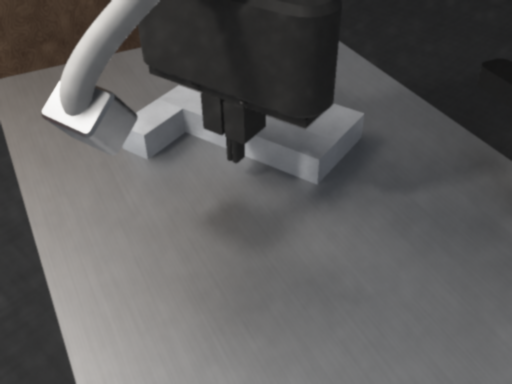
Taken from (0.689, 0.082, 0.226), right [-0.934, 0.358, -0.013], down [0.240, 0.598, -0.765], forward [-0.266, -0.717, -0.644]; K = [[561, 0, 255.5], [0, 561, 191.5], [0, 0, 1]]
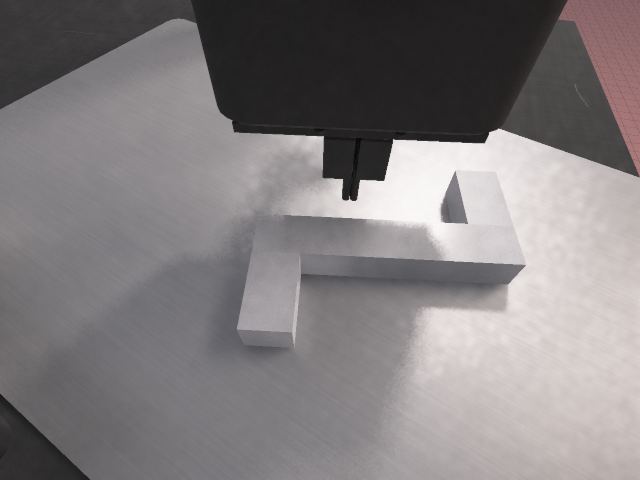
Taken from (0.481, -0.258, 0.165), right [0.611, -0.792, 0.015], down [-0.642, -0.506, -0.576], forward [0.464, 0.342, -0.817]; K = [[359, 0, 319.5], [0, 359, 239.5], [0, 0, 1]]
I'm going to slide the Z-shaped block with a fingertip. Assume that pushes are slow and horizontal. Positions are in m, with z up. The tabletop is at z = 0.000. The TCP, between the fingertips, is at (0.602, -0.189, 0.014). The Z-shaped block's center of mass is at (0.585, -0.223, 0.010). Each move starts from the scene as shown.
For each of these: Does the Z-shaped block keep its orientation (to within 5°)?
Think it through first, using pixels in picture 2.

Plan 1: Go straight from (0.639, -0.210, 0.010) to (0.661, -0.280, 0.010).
Center of mass: (383, 249)
Path: (412, 179) to (540, 212)
Looking along the push, its line passes 0.055 m left of the center of mass.
Pushing on the left turns it clockwise.
Answer: No.

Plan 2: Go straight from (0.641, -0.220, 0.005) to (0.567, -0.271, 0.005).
Center of mass: (383, 249)
Path: (426, 191) to (449, 333)
Looking along the push, its line passes 0.029 m left of the center of mass.
Pushing on the left turns it clockwise.
Answer: No.

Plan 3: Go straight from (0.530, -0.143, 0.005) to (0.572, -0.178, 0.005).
Center of mass: (383, 249)
Path: (202, 243) to (301, 227)
Looking along the push, its line passes 0.026 m left of the center of mass.
Pushing on the left turns it clockwise.
Answer: No.

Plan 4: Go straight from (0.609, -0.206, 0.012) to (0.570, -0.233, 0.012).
Center of mass: (383, 249)
Path: (381, 203) to (386, 277)
The line of the push goes through the center of mass.
That leaves almost no lever to turn it.
Answer: Yes.

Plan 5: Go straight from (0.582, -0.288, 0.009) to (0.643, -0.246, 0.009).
Center of mass: (383, 249)
Path: (500, 327) to (470, 204)
Looking along the push, its line passes 0.052 m right of the center of mass.
Pushing on the right turns it counterclockwise.
Answer: No.

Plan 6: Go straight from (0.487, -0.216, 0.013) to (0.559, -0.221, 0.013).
Center of mass: (383, 249)
Path: (238, 399) to (353, 279)
The line of the push goes through the center of mass.
That leaves almost no lever to turn it.
Answer: Yes.
